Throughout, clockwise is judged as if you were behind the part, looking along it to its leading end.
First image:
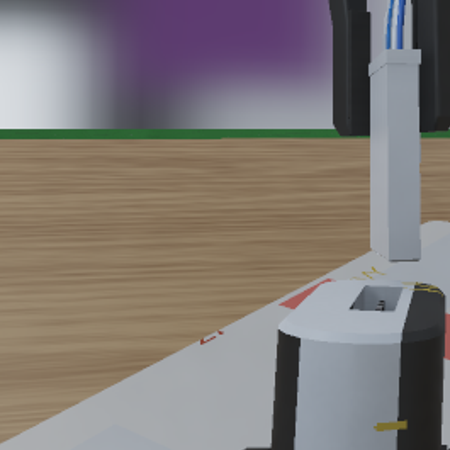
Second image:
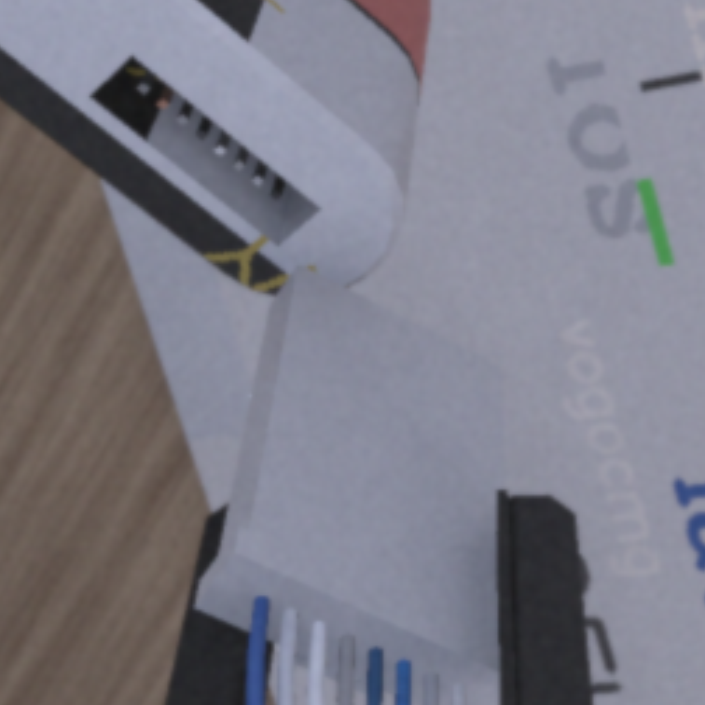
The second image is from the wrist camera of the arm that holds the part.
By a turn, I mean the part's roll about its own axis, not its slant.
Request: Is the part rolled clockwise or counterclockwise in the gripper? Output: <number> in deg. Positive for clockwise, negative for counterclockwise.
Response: +32
